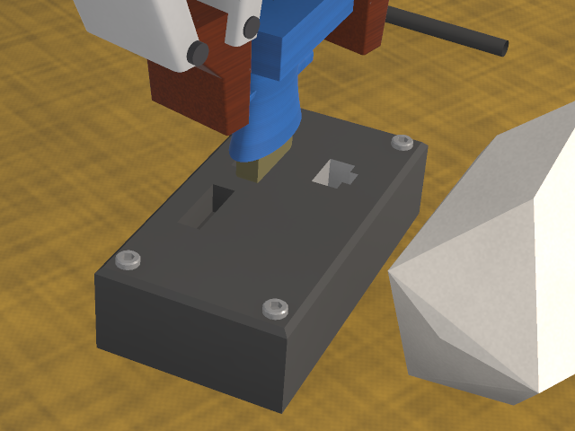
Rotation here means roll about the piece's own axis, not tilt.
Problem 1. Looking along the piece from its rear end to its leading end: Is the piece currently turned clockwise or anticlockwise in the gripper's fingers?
Anticlockwise

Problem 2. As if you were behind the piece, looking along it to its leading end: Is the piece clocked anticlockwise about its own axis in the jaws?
Yes

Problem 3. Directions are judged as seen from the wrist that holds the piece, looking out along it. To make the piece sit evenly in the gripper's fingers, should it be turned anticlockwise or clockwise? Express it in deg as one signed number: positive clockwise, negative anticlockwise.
12.6
